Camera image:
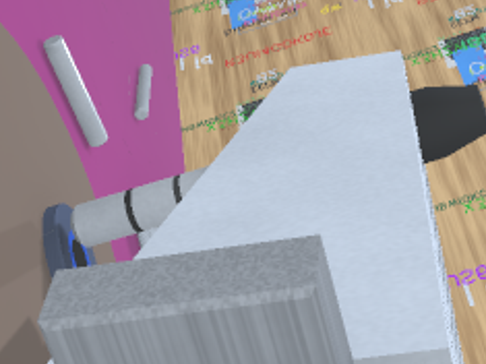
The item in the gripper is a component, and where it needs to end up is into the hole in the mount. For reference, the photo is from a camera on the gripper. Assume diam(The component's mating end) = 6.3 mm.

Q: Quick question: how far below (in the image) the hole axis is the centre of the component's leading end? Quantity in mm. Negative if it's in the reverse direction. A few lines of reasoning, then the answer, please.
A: Tip at [76, 227], hole at [80, 259]
Gap along the axis ≈ 2.2 mm
Pushed straight in, it lands at [62, 232]
Its miss has a component of 31.5 px toward the top of the picture
Scale that way ≈ 6.82 px/mm
Offset = 31.5 / 6.82 = 4.6 mm
Final answer: -4.6
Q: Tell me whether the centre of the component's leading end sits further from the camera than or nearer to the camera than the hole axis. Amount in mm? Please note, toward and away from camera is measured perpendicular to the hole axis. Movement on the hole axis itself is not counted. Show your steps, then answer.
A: Tip at [76, 227], hole at [80, 259]
Gap along the axis ≈ 2.2 mm
Pushed straight in, it lands at [62, 232]
Its miss has a component of 9.4 px nearer to the camera
Scale that way ≈ 1.85 px/mm
Offset = 9.4 / 1.85 = 5.1 mm
Final answer: Nearer, 5.1 mm
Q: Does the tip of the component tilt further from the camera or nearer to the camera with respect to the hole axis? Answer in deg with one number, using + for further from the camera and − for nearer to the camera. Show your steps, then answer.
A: If it were straight, the component would be seen about 75° from end-on
It's seen about 68° from end-on
Its rear end leans 75 - 68 = 7° nearer to the camera, so its tip points further from the camera
Final answer: +7
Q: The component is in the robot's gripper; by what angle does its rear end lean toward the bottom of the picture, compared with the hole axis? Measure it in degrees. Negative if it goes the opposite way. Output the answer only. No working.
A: +1
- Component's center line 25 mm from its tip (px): [236, 180]
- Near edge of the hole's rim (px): [74, 261]
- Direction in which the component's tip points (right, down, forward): [-0.94, 0.30, 0.16]
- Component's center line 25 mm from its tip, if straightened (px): [238, 175]
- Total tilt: 7°
